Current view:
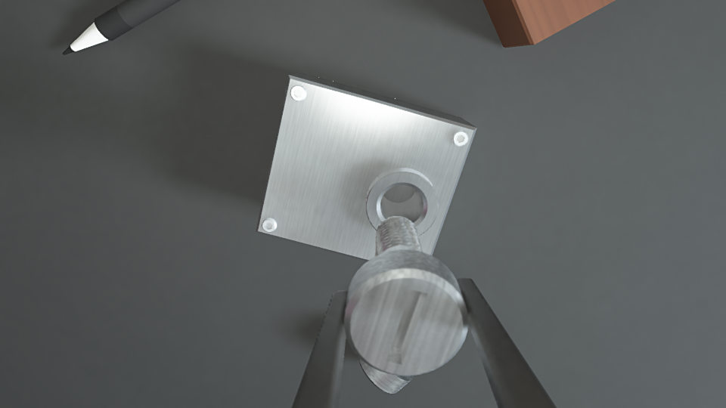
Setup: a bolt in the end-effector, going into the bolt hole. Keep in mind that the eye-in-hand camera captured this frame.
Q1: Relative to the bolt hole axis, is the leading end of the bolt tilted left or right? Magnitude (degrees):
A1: 0.3° right
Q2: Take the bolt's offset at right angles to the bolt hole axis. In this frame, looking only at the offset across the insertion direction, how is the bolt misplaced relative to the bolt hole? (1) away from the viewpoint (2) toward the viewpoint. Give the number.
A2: 1
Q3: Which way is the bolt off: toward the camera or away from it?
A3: Away from the camera, 4.8 mm.
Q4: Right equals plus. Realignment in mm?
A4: 3.5 mm
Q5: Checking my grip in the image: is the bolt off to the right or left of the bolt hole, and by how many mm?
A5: Left, 3.5 mm
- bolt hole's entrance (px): (402, 207)
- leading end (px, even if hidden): (396, 235)
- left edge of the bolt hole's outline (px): (380, 210)
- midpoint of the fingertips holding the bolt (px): (402, 290)
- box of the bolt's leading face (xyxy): [377, 216, 416, 252]
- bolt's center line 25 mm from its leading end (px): (399, 264)
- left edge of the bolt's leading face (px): (377, 237)
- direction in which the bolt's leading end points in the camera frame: [0.03, -0.31, 0.95]
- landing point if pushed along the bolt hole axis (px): (395, 219)
